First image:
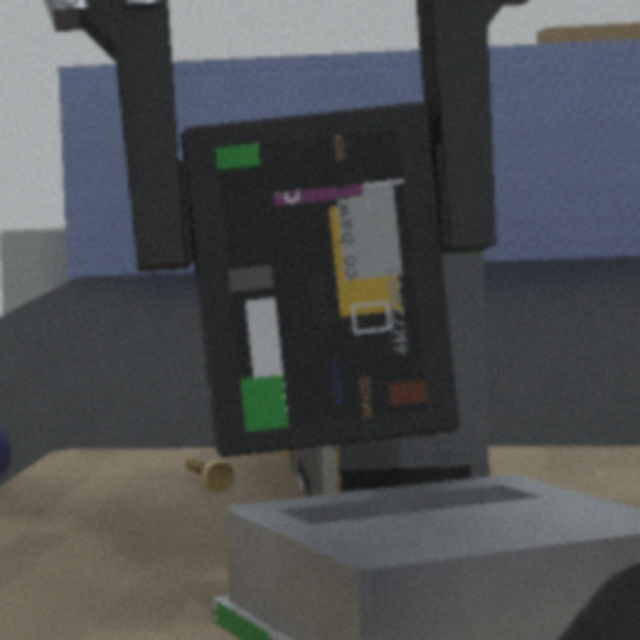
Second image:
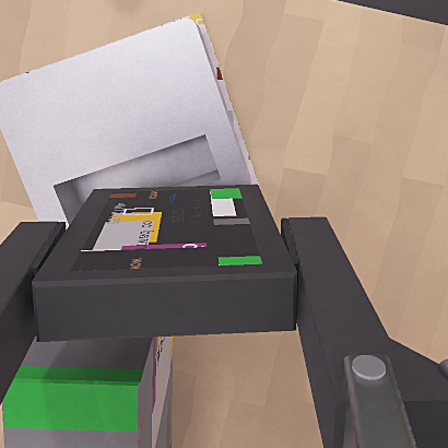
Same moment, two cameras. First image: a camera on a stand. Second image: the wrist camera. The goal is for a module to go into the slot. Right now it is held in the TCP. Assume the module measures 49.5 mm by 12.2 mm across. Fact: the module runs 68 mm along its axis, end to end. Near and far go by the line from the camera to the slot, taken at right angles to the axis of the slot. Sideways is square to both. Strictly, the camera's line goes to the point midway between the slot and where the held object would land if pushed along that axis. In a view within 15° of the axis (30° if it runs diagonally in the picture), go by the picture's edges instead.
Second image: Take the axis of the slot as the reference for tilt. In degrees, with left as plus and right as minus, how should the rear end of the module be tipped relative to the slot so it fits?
+4°

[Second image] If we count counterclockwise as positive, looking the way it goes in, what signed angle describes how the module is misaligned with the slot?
-18°

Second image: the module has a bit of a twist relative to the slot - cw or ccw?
cw

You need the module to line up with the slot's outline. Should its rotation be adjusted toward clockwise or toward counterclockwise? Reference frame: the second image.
It should be adjusted toward counterclockwise.

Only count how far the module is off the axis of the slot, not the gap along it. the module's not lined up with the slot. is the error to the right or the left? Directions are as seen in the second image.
to the right

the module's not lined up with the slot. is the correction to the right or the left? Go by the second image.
to the left

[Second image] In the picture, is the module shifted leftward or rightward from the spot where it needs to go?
It's shifted rightward.
